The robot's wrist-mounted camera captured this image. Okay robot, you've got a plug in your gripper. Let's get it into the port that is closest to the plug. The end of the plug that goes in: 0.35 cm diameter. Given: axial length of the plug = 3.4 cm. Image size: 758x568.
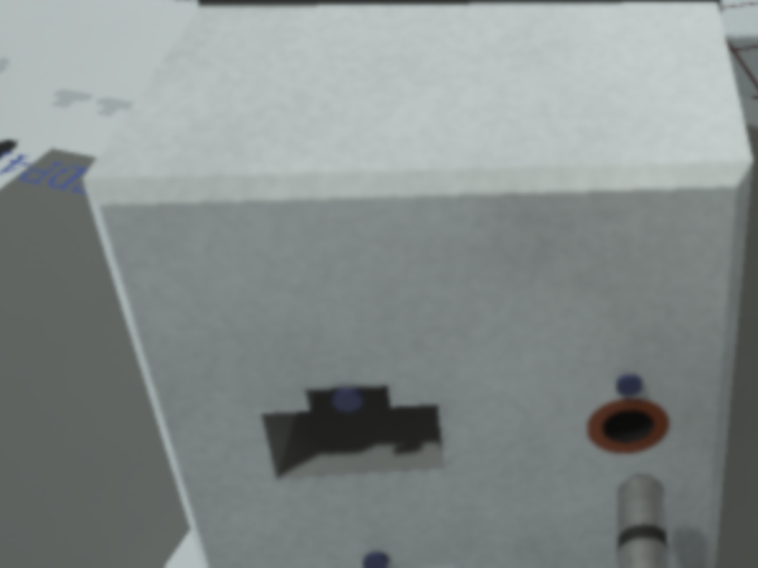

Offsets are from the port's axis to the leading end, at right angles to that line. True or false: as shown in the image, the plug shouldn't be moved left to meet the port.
False

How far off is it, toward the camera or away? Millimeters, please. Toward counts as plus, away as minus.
-3.3 mm

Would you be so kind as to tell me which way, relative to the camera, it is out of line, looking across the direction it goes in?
Away from the camera
